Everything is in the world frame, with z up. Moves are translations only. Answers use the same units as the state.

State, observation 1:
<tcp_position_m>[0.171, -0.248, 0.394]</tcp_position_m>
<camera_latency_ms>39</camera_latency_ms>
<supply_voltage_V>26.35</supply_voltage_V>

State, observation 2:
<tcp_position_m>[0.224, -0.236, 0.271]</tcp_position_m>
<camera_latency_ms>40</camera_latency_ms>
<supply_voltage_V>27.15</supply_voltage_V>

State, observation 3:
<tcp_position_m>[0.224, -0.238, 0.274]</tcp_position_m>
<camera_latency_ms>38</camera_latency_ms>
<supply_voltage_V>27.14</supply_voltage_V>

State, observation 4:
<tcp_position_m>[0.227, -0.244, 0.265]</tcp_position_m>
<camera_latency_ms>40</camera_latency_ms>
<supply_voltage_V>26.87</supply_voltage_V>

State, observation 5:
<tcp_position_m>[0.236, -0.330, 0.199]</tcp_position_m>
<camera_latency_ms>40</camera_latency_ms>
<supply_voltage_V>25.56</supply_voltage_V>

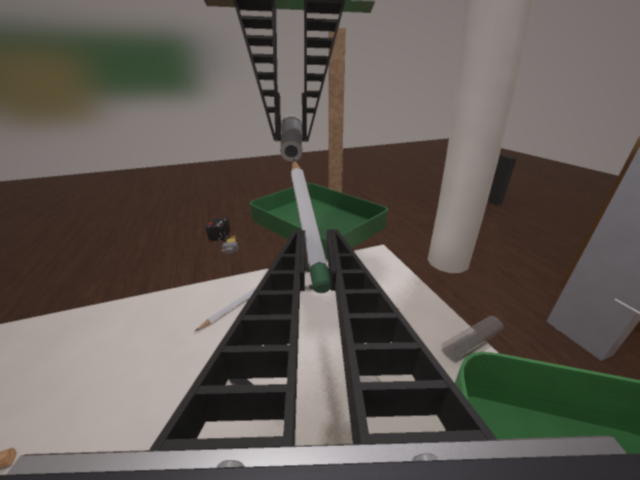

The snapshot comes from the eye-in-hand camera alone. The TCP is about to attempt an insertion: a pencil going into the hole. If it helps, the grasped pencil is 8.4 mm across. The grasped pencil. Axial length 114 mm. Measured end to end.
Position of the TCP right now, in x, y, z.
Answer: [0.236, -0.330, 0.199]

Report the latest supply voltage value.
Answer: 25.56 V

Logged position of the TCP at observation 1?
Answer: [0.171, -0.248, 0.394]

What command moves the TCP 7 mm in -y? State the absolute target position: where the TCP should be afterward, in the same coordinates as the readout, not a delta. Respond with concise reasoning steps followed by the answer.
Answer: Now at [0.236, -0.330, 0.199]
Move by [0.000, -0.007, 0.000]
x: 0.236 + 0.000 = 0.236
y: -0.330 - 0.007 = -0.337
z: 0.199 + 0.000 = 0.199
So: [0.236, -0.337, 0.199]
